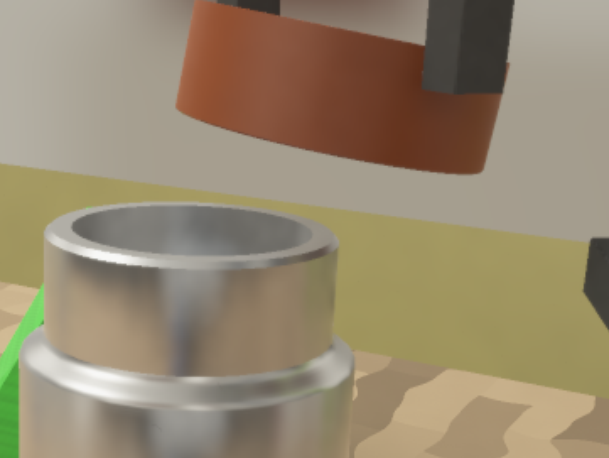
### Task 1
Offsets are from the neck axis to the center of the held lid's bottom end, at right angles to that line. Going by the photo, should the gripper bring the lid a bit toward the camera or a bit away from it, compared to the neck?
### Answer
A bit toward the camera, 14.2 mm.
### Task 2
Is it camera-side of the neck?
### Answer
No.
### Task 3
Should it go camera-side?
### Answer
Yes.
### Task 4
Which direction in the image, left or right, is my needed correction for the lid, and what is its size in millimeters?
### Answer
Left, 20.9 mm
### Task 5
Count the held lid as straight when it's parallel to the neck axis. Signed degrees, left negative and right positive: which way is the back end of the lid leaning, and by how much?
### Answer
+9°
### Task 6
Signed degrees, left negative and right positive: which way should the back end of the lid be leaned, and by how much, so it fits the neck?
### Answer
-9°
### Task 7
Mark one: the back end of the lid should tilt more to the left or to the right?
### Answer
left
